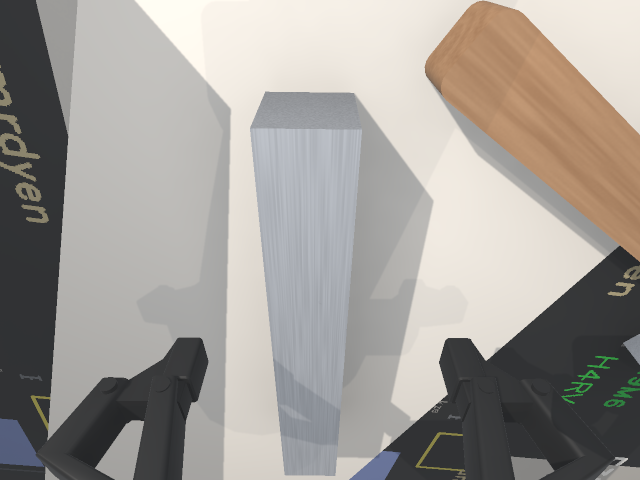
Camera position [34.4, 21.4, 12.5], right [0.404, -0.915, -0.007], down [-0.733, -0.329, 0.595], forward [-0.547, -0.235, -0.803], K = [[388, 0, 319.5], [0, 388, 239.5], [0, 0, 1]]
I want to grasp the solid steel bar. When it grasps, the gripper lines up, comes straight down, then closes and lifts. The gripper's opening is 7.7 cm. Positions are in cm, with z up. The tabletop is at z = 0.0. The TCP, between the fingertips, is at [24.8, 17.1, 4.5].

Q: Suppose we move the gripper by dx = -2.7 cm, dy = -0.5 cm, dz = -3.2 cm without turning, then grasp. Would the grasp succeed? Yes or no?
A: Yes

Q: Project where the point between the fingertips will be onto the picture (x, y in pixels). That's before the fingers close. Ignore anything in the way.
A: [308, 329]

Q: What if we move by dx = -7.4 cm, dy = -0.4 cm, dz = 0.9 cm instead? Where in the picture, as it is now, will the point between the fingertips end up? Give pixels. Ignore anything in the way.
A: [258, 473]

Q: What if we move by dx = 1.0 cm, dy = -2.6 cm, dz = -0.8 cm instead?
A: [404, 334]

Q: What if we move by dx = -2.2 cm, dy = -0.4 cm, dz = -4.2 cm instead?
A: [312, 303]
